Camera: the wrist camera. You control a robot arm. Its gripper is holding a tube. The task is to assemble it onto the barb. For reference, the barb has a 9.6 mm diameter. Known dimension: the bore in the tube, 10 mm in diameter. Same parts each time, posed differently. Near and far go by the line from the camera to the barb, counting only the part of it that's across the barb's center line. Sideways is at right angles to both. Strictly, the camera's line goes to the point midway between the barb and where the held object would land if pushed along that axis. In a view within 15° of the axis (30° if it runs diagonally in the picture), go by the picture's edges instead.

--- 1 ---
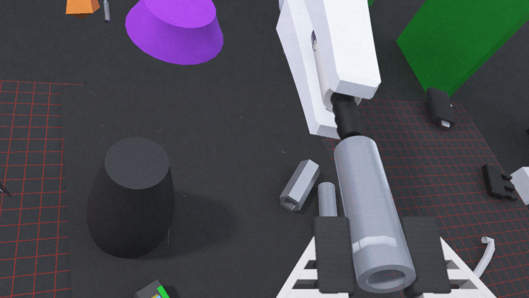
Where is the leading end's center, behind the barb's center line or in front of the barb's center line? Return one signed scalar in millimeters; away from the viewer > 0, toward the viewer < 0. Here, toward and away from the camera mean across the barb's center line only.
0.0
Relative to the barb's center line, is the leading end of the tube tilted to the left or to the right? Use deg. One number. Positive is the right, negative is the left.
0

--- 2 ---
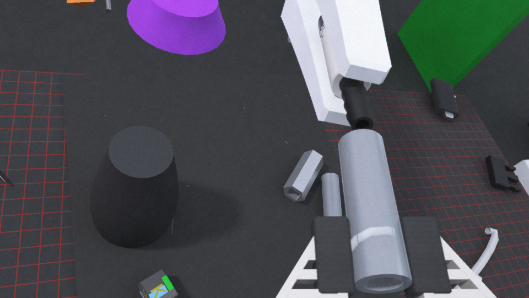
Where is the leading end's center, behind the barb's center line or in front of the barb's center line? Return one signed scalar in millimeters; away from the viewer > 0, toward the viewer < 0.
+0.1
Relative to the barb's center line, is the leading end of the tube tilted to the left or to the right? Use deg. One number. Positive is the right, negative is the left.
+4

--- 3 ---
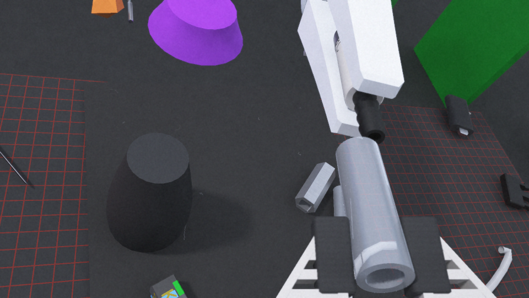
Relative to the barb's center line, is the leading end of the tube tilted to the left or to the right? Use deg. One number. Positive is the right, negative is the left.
-1

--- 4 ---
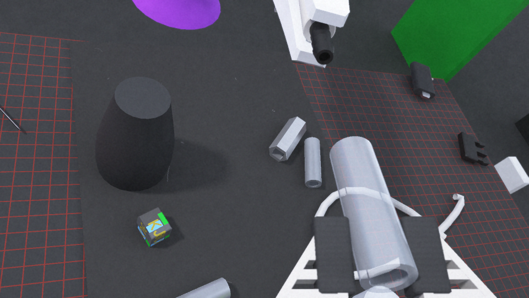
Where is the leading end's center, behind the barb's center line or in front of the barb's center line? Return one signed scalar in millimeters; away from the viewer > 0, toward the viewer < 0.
+4.8
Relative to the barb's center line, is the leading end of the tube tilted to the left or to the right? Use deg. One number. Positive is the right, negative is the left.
-3

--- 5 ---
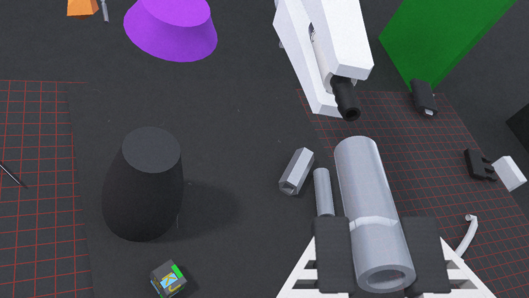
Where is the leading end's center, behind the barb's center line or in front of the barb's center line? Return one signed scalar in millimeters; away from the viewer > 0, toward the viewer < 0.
-9.5
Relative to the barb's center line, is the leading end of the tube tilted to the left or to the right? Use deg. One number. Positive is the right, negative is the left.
+3

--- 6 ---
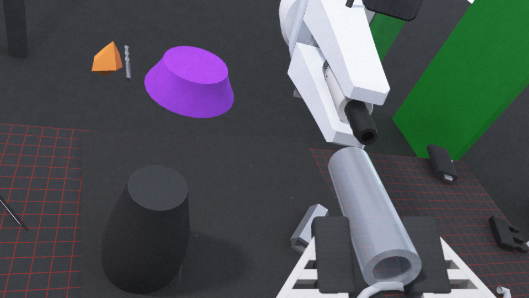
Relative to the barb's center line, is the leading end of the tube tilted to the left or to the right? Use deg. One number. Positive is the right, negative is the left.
-2

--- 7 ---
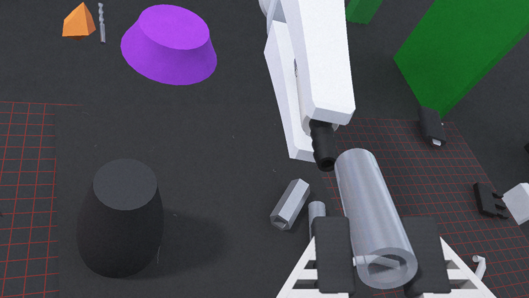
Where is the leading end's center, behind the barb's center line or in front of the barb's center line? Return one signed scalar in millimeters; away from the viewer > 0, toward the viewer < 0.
-0.5

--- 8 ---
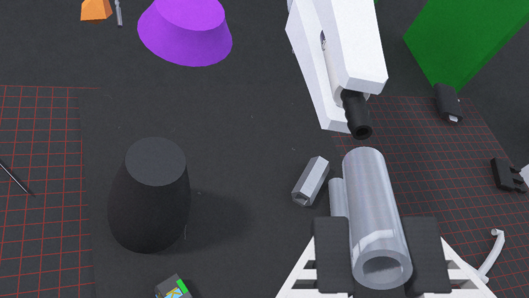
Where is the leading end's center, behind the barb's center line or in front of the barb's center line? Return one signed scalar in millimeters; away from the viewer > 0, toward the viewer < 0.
+1.0
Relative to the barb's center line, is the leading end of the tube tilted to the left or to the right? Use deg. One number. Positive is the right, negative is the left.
+2
